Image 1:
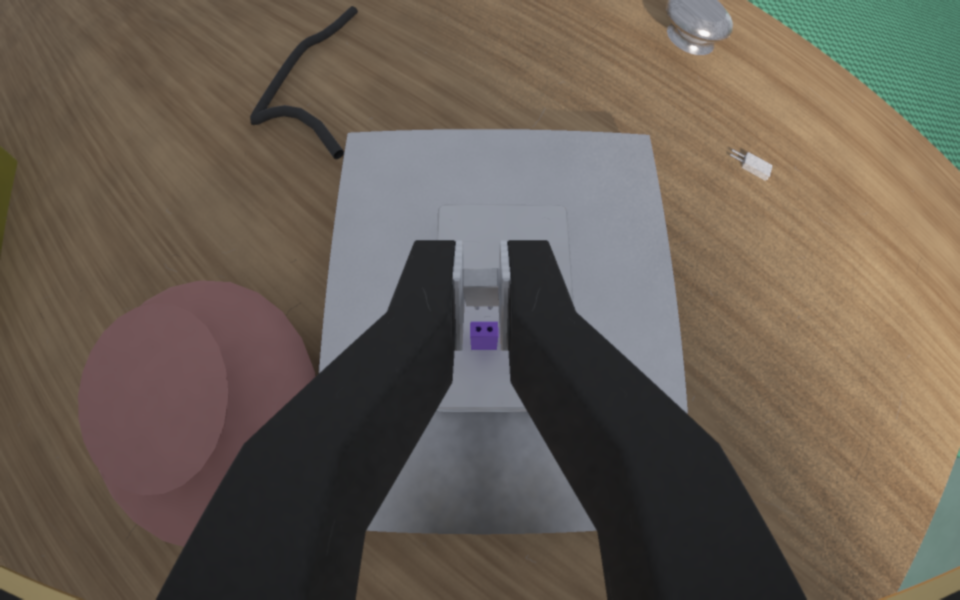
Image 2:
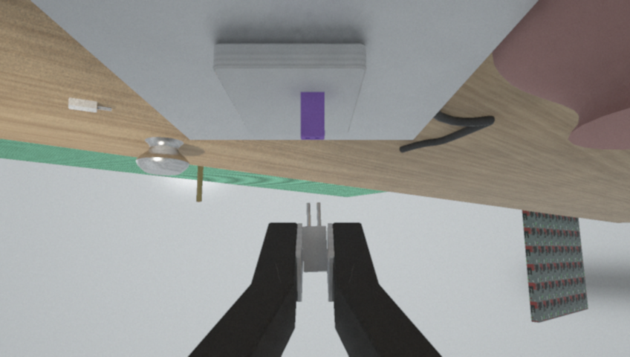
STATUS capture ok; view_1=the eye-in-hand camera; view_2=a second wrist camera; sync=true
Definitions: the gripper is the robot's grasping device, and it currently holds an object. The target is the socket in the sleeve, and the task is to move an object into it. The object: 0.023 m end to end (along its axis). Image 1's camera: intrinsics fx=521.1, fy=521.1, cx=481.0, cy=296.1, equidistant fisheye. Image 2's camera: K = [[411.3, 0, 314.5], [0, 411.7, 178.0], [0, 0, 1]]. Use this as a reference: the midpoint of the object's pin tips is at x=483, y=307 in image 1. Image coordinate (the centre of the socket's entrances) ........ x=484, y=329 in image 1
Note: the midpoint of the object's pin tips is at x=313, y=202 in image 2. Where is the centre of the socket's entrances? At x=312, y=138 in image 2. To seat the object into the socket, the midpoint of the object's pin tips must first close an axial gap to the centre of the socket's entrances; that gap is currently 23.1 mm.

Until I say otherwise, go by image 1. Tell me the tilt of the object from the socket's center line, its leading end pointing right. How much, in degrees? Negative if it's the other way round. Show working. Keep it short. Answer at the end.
Leading end at x=483, y=307
20 mm back along its center line: x=480, y=282
If it were straight, that would be at x=483, y=279
The difference has a component of 3.1 px left
At about 4.42 px/mm, that's 3.1 / 4.42 = 0.7 mm
Its tail end leans asin(0.7 / 20) = 2° that way, so its leading end points right
So: 2
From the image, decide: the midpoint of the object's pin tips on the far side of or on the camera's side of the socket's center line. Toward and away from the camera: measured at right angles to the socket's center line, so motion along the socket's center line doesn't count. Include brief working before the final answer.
Image 1: leading end at x=483, y=307, socket at x=484, y=329
Image 2: leading end at x=313, y=202, socket at x=312, y=138
Let g be the gap along the axis, d the offset away from image 1's camera, and s the offset to the right in image 1
s ≈ -0.3 mm
In image 1 it looks 5.7 mm out along the axis: 0.28 g + 0.96 d = 5.7
In image 2 it looks 22.1 mm out along the axis: 0.96 g + 0.26 d = 22.1
Solving: g = 23.2 mm, d = -0.8 mm
So: camera's side
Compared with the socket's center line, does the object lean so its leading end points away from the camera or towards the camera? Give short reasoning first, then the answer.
If it were straight, the object would be seen about 18° from end-on
It's seen about 17° from end-on
Its tail end leans 18 - 17 = 1° towards the camera, so its leading end points away from the camera
So: away
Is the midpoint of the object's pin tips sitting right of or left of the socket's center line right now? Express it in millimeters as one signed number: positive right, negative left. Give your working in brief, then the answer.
Leading end at x=483, y=307, socket at x=484, y=329
Gap along the axis ≈ 23.1 mm
Pushed straight in, it lands at x=483, y=331
Its miss has a component of 0.9 px left
Scale that way ≈ 3.28 px/mm
Offset = 0.9 / 3.28 = 0.3 mm
So: -0.3
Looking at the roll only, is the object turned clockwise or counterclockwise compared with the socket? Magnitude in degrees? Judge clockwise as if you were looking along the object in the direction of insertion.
0°
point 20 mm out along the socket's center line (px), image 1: x=484, y=308
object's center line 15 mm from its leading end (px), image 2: x=314, y=246
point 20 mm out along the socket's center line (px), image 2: x=312, y=194
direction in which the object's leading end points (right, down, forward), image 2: [-0.04, -0.98, 0.20]
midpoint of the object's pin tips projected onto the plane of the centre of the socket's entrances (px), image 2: x=313, y=137
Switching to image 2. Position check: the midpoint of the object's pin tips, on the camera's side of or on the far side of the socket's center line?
camera's side
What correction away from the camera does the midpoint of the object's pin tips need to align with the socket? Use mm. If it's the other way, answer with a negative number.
0.7
